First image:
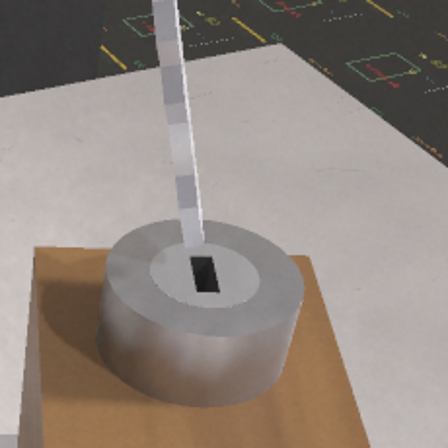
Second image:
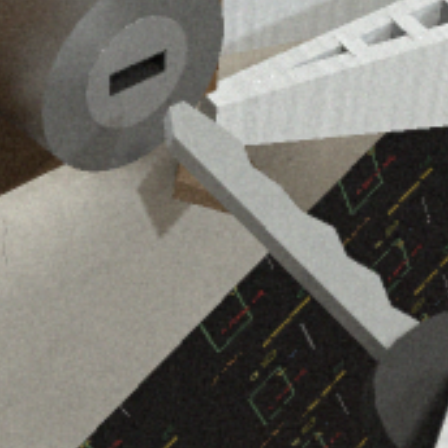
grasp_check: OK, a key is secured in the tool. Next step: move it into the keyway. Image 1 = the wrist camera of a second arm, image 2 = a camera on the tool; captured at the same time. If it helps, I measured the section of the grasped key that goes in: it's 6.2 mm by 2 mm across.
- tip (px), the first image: (194, 241)
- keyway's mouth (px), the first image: (204, 274)
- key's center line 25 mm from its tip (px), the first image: (167, 27)
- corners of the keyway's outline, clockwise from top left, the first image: (189, 256), (212, 256), (220, 293), (196, 292)
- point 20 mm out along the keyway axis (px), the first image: (239, 109)
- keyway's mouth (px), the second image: (137, 72)
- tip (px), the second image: (173, 110)
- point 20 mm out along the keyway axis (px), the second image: (289, 179)
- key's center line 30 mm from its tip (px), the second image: (393, 330)
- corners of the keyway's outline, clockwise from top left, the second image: (109, 74), (165, 49), (164, 71), (109, 96)
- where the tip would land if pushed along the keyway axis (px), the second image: (140, 87)
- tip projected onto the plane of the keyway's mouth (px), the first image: (187, 275)
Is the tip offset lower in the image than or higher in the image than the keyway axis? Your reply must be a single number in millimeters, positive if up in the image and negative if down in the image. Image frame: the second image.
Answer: -1
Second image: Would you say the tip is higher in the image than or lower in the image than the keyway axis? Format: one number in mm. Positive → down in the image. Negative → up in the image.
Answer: 1
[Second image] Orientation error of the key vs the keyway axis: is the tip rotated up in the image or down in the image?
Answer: up
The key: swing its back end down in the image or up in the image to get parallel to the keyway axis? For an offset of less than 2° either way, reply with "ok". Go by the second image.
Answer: up
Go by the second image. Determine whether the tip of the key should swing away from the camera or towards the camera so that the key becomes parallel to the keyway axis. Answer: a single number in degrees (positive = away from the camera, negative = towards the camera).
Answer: 12
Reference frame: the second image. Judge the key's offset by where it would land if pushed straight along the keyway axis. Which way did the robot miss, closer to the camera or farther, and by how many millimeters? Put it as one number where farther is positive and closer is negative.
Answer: +2 mm
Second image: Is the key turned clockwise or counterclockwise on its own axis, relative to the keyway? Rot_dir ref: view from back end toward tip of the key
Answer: clockwise
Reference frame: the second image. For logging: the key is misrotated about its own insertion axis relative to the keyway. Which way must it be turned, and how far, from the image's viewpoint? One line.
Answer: counterclockwise 6 degrees
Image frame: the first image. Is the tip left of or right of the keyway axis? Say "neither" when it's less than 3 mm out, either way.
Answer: neither
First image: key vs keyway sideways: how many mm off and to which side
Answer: 2 mm, left
